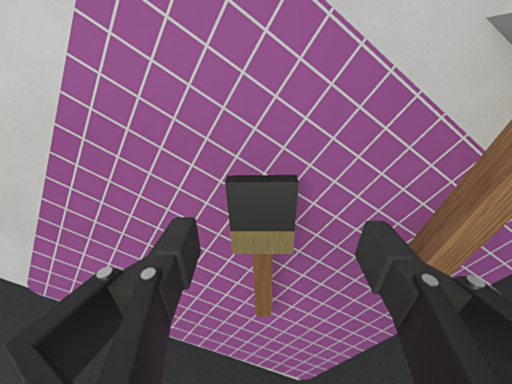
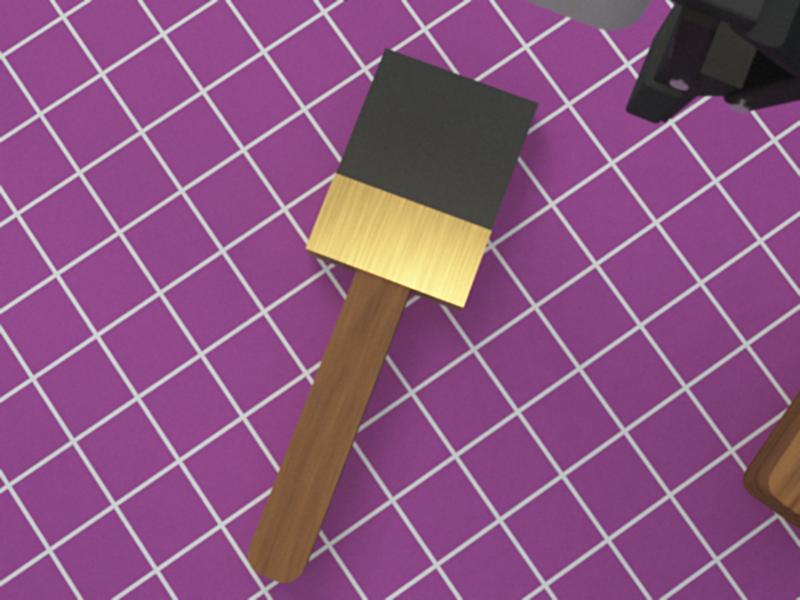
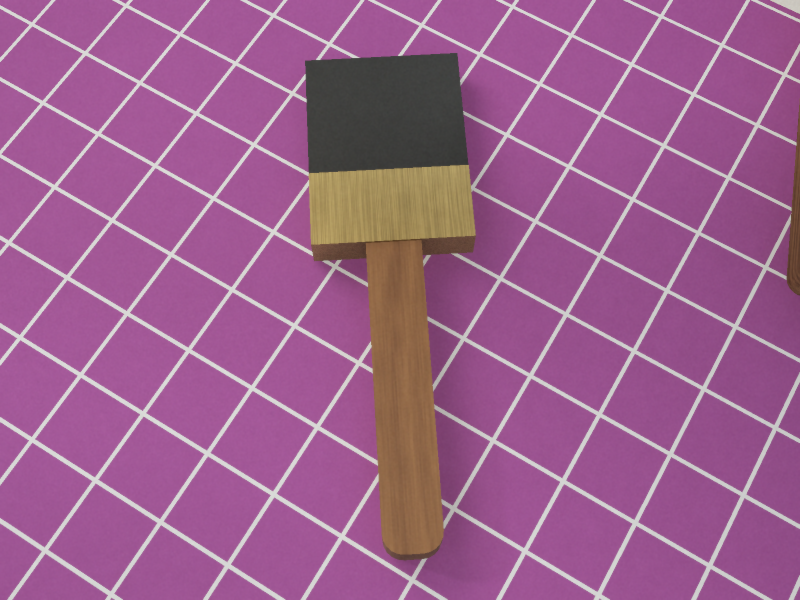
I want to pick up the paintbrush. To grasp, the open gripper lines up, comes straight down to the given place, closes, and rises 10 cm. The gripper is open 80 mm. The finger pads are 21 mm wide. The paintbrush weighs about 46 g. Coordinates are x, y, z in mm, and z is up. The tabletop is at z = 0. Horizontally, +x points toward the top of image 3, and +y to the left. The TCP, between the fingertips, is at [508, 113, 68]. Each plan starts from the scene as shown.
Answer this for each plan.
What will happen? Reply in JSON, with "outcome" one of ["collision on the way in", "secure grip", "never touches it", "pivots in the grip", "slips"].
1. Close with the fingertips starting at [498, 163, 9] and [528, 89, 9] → {"outcome": "slips"}
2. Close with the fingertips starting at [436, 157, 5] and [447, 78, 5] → {"outcome": "secure grip"}
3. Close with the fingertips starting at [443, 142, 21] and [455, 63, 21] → {"outcome": "never touches it"}
